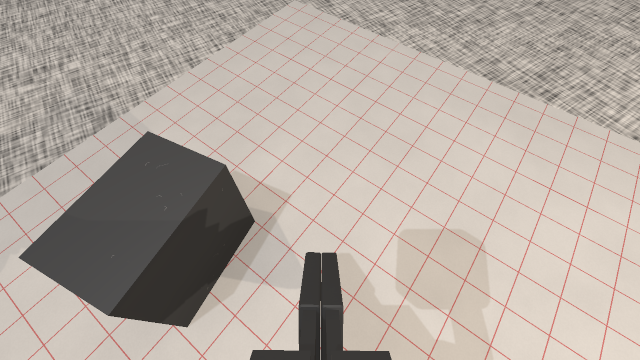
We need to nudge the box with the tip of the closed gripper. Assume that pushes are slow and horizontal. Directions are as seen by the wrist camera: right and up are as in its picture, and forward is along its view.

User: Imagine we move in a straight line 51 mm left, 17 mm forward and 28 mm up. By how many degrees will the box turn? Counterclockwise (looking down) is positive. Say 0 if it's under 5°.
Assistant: 15
